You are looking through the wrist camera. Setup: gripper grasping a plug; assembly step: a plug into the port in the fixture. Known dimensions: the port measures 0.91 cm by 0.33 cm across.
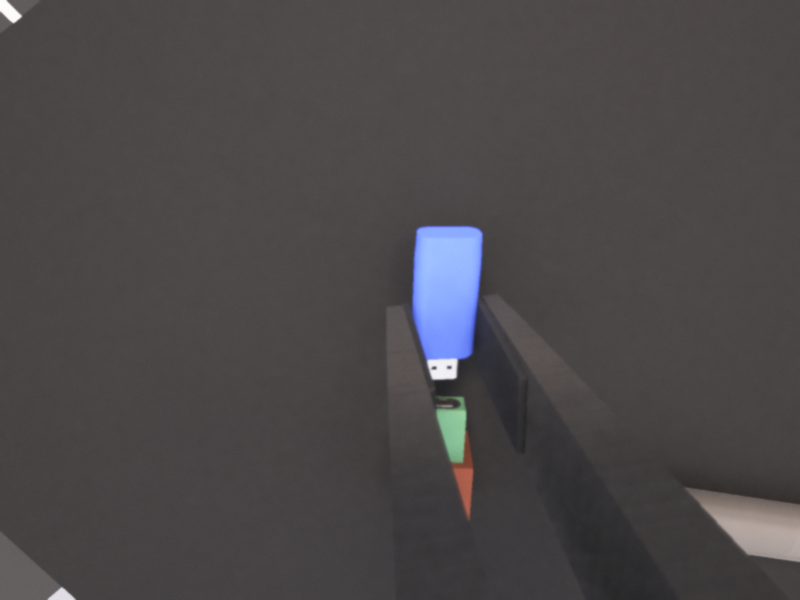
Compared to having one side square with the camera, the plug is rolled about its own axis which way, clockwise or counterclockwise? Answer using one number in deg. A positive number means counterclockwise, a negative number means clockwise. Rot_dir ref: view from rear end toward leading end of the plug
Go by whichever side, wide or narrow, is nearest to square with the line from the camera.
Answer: 12.6
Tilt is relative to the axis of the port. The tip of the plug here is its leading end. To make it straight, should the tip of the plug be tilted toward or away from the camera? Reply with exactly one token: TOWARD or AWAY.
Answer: TOWARD
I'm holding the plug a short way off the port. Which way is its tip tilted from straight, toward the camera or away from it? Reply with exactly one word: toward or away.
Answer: away
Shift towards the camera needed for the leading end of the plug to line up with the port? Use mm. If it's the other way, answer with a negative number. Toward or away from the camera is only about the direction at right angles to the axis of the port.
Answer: 0.2
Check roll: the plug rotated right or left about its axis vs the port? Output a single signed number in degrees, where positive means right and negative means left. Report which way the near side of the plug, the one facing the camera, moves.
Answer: 8.1
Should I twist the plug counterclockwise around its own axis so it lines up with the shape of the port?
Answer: No
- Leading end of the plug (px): (439, 376)
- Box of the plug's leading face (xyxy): [422, 373, 457, 380]
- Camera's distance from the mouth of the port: 13.8 cm
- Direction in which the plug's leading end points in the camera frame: [-0.03, 0.91, 0.42]
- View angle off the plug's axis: 57.4°
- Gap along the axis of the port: 7.1 mm
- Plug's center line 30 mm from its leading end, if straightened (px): (445, 255)
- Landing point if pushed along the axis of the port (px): (438, 402)
